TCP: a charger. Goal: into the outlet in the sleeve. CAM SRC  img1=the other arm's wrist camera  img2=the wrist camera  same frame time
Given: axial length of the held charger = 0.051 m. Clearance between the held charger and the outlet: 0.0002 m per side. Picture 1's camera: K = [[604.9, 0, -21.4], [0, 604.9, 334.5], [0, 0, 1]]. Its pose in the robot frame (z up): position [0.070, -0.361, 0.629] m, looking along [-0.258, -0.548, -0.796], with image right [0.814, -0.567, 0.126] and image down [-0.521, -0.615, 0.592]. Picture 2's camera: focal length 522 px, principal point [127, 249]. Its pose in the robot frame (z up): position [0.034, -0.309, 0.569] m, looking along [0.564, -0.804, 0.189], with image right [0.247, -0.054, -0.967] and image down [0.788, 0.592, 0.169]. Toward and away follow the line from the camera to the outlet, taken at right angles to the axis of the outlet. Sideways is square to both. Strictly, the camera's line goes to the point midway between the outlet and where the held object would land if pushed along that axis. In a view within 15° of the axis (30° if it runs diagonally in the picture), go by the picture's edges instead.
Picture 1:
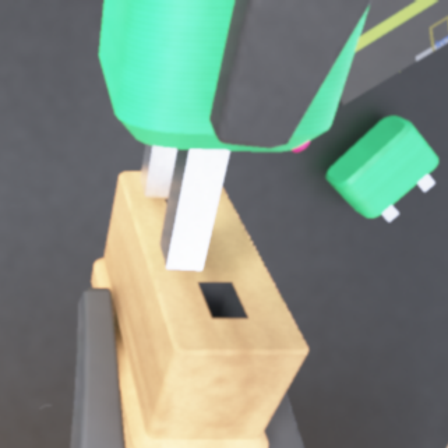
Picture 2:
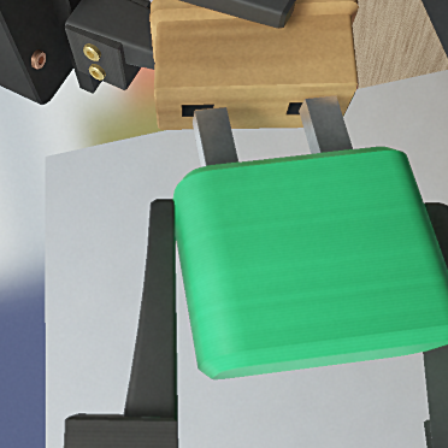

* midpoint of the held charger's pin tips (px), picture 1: [166, 222]
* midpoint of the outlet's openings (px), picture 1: [199, 245]
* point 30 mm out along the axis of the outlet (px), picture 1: [275, 7]
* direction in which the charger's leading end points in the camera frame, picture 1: [0.01, 0.82, 0.57]
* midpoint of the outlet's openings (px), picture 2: [250, 109]
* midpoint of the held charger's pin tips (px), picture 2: [262, 107]
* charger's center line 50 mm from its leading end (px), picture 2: [326, 357]
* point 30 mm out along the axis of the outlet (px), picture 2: [254, 243]
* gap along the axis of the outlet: 0.26 cm
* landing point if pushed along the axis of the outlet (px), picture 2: [262, 96]
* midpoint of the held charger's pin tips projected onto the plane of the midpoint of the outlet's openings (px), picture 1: [161, 237]
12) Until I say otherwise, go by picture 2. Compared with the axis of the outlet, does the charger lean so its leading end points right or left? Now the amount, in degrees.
left, 10 deg
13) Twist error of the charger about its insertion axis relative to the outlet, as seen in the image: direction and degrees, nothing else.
clockwise 6°
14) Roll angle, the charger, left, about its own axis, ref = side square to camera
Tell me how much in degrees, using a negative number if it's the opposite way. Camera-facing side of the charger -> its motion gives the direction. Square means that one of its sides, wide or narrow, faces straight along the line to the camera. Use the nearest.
-21
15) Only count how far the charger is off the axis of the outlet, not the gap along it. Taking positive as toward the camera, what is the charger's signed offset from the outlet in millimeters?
+4.4 mm
